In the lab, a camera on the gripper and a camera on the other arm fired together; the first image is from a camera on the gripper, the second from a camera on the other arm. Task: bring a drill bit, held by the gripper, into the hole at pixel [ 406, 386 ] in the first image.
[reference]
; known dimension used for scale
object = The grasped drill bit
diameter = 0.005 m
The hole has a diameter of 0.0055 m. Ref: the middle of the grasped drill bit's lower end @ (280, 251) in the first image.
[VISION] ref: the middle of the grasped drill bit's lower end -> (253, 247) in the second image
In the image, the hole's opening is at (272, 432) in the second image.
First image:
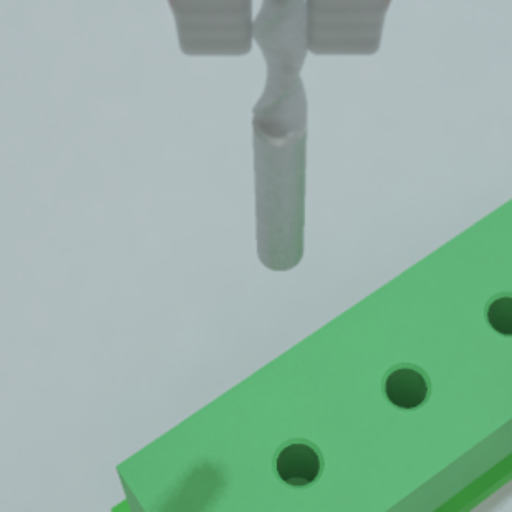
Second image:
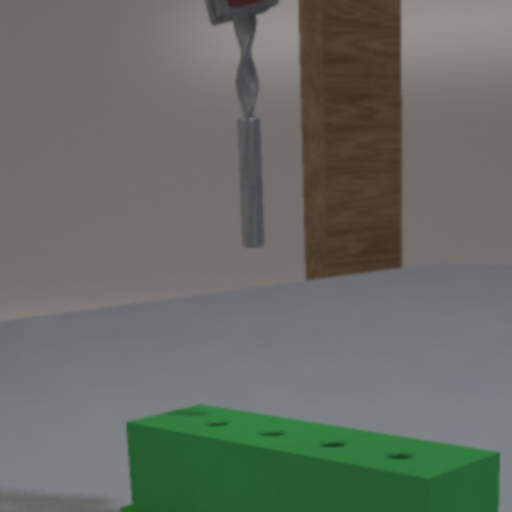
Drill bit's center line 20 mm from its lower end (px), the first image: (279, 158)
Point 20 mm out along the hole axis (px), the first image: (419, 326)
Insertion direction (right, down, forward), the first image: [0.00, 0.52, 0.85]
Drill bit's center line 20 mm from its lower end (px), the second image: (249, 152)
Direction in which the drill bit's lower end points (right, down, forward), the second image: [0.04, 0.96, 0.29]
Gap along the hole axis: 38.7 mm
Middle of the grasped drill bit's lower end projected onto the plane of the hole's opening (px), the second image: (260, 417)
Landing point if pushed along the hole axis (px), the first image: (280, 382)
